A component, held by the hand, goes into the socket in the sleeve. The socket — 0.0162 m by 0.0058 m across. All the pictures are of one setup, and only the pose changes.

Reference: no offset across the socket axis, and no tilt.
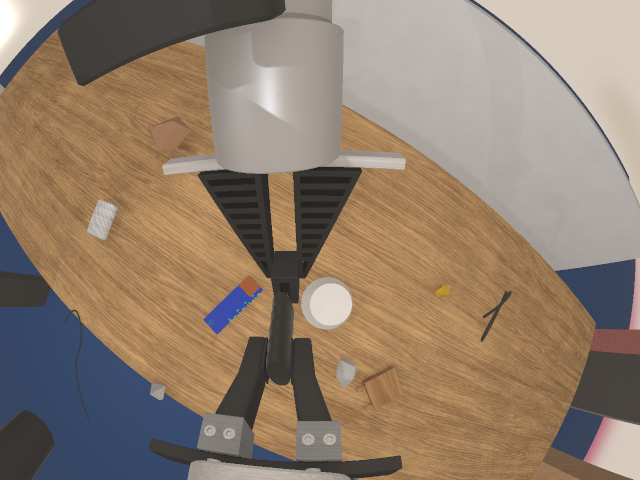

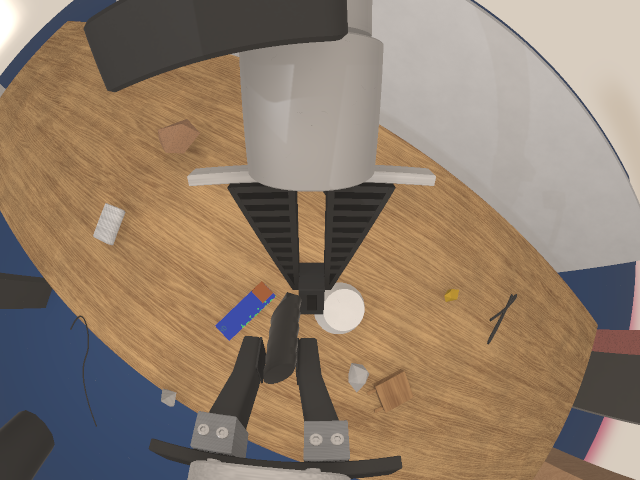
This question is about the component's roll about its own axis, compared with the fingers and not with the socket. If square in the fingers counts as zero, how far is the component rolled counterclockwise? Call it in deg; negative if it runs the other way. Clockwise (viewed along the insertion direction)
-25

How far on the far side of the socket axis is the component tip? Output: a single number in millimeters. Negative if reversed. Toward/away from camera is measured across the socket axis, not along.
-5

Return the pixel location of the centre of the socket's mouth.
(311, 303)
